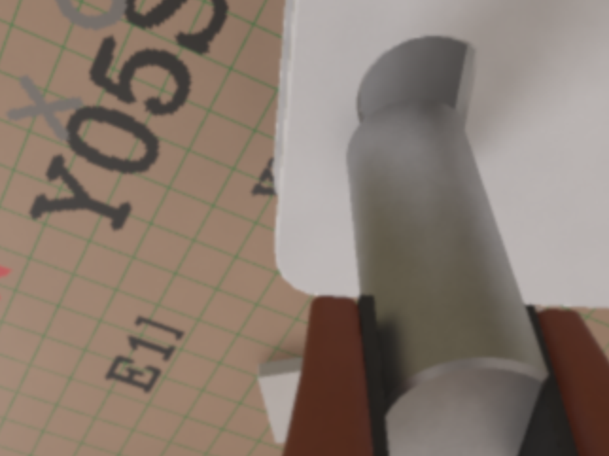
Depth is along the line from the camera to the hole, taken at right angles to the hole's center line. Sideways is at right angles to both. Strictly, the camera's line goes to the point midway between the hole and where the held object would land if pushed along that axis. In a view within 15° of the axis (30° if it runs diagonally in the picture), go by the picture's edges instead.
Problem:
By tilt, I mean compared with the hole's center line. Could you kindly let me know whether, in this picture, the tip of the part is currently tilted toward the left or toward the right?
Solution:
The tip is tilted toward the right.
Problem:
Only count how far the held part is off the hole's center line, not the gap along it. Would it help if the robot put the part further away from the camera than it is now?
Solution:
No
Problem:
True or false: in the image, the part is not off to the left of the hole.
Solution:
False
